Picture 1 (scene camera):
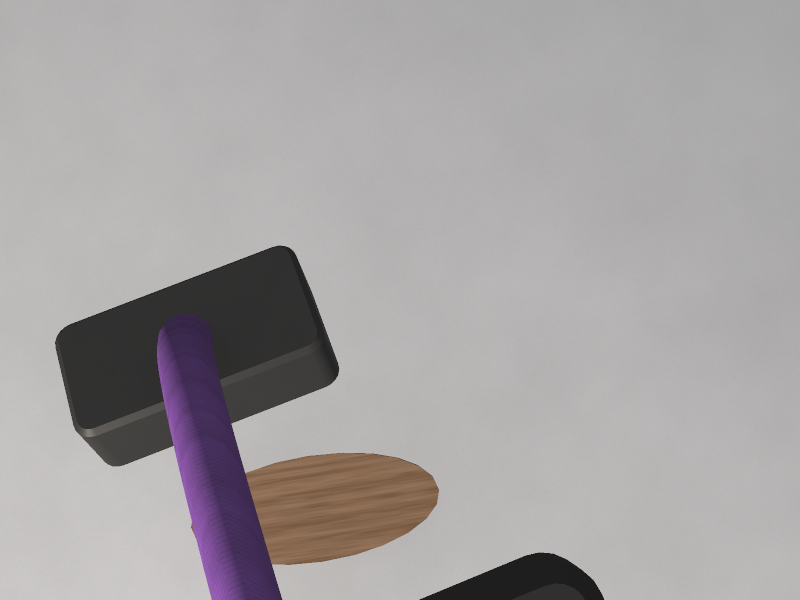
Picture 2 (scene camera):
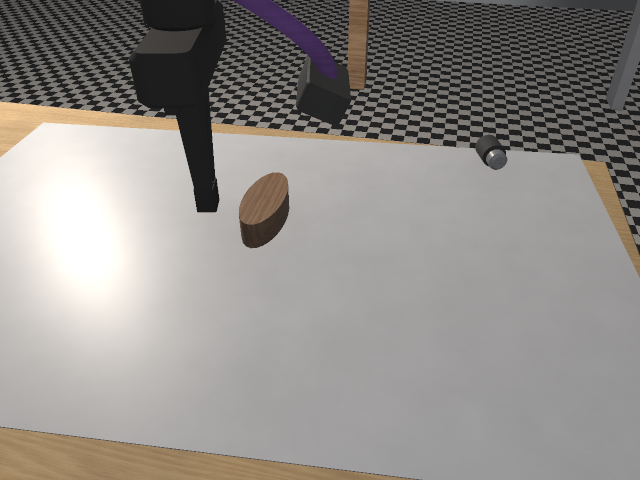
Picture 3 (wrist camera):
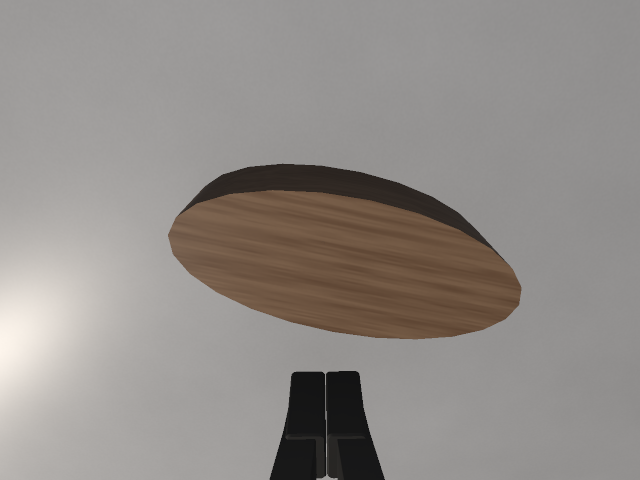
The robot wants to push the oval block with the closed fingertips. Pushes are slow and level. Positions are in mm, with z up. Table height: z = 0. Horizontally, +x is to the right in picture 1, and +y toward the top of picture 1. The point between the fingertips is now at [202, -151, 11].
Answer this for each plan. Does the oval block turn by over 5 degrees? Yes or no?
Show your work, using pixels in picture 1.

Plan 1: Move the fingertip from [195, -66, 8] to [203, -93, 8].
Center of mass: [317, 507]
Path: [337, 407] to [359, 482]
Looking along the push, its line passes 16 mm left of the center of mass.
Pushing on the left turns it clockwise.
Answer: Yes
